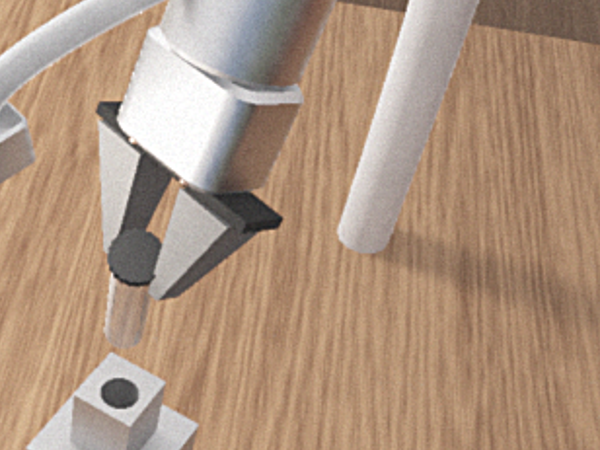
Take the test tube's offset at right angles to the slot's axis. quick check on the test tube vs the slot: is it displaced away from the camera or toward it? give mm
toward the camera, 3.9 mm

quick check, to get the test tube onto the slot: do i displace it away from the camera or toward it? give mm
away from the camera, 3.9 mm

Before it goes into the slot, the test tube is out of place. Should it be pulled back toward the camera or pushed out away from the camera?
Pushed out

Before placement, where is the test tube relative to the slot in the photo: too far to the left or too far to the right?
It's too far to the left.

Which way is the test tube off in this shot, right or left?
It's off to the left.

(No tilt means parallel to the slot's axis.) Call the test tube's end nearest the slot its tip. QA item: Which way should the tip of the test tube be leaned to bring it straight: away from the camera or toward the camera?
The tip should be leaned 21.8° toward the camera.

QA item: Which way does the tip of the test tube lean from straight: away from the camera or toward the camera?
The tip leans 21.8° away from the camera.

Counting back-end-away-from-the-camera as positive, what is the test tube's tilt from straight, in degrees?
-21.8 degrees
